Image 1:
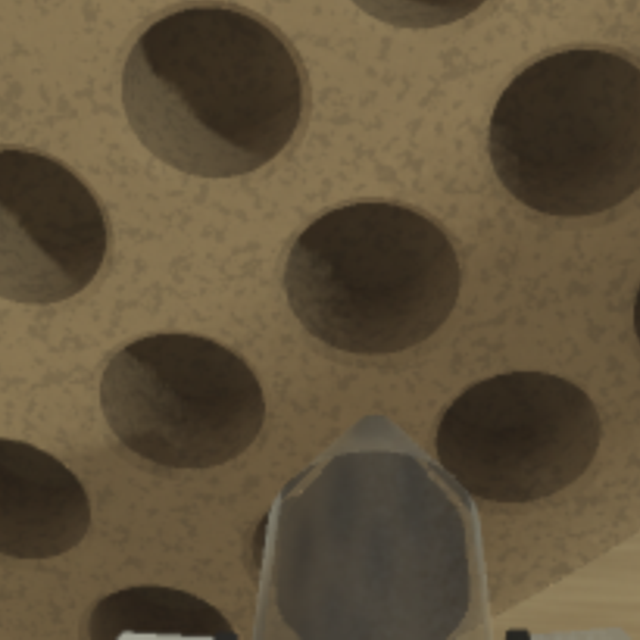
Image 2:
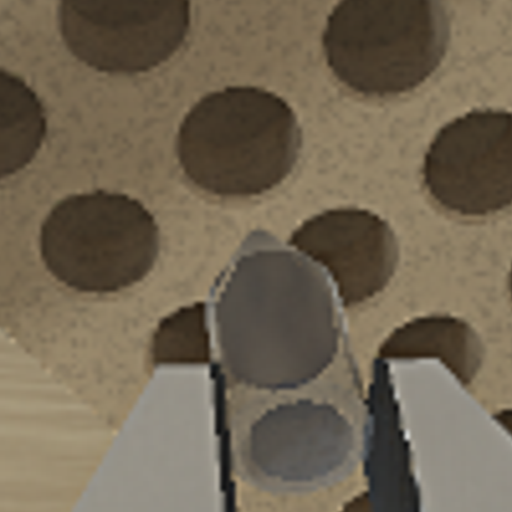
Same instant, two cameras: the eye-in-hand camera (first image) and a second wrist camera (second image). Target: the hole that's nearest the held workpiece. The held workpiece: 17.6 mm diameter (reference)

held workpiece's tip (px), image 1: x=374, y=433
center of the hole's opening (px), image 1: x=372, y=285
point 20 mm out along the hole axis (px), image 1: x=371, y=371
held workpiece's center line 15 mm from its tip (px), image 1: x=373, y=526
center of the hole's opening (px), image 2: x=240, y=146
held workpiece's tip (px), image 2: x=259, y=242
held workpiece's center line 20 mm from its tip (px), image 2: x=276, y=324
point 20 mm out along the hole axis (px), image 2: x=253, y=210
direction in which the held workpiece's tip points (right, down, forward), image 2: [-0.05, -0.55, 0.83]
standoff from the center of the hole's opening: 30.2 mm
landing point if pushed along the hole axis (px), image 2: x=237, y=141
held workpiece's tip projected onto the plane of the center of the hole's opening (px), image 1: x=375, y=293
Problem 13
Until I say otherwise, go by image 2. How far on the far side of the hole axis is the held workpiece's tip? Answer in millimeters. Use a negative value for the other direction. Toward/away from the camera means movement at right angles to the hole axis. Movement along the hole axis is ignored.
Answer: -1.0
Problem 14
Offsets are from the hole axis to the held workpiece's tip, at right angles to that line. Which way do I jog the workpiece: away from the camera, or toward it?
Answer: away
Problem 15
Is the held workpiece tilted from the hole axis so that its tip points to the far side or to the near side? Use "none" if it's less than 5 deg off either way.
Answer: none
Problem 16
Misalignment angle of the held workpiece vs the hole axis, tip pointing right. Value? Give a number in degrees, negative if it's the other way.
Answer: 0.0
